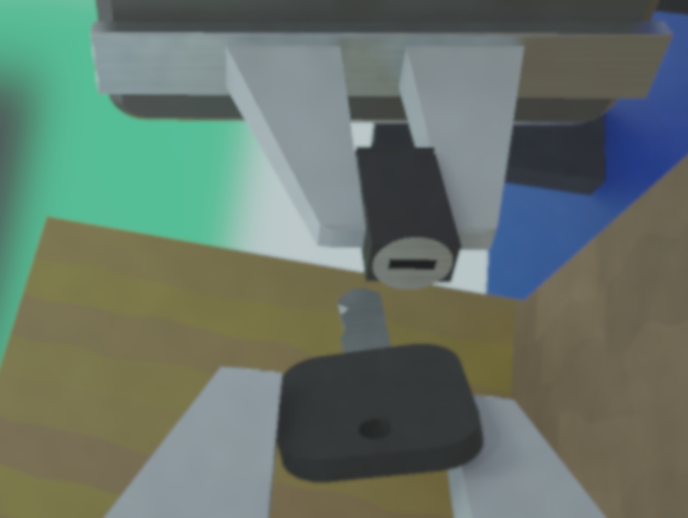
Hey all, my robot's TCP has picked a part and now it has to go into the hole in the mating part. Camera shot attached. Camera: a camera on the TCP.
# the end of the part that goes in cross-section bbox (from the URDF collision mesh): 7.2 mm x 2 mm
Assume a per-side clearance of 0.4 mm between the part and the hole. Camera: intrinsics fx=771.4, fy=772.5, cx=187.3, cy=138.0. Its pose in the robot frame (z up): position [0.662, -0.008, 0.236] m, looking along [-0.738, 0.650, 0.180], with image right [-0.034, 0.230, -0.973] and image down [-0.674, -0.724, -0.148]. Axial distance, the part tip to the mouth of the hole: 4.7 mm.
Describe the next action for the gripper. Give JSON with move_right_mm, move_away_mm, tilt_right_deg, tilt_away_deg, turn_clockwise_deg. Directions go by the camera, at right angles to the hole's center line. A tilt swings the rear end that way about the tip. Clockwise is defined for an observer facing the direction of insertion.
{"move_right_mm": 9.6, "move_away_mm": -0.2, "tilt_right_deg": -1, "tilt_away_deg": 28, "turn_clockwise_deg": 14}

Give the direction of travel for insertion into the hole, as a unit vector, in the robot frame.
[-0.13, 0.98, 0.17]

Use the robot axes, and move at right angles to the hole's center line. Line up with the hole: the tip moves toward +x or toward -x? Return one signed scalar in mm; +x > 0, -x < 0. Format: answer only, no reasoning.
3

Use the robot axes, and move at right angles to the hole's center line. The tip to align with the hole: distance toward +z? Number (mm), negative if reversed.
-9

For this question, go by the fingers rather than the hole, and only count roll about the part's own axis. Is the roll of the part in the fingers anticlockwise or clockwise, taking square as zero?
anticlockwise

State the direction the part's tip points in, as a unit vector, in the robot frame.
[-0.57, 0.82, 0.05]
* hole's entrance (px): (412, 264)
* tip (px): (358, 294)
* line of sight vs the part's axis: 24°
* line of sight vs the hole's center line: 50°
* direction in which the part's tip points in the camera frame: [0.16, -0.22, 0.96]
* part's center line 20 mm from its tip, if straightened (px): (372, 402)
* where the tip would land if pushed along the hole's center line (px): (355, 272)
